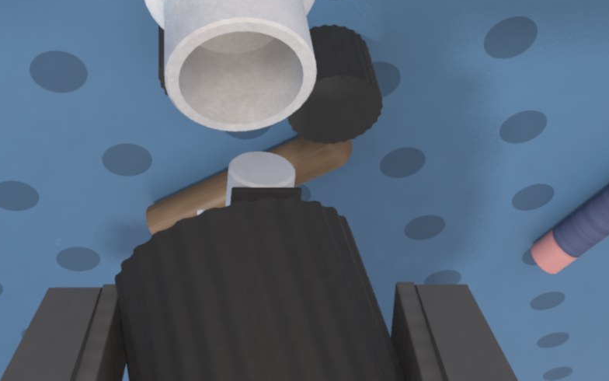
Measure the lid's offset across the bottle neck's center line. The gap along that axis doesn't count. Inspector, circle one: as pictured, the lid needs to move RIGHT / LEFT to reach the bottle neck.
Right
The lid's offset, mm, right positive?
-3.1 mm
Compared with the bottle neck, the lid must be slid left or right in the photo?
Right
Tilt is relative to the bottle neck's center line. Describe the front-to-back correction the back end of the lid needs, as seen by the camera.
Leaning toward the camera
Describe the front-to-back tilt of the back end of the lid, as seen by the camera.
Leaning away from the camera
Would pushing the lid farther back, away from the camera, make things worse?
Yes
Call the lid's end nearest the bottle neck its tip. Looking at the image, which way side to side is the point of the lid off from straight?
Left
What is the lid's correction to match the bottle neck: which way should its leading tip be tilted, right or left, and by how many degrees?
Right, 9 degrees
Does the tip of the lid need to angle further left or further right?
Further right
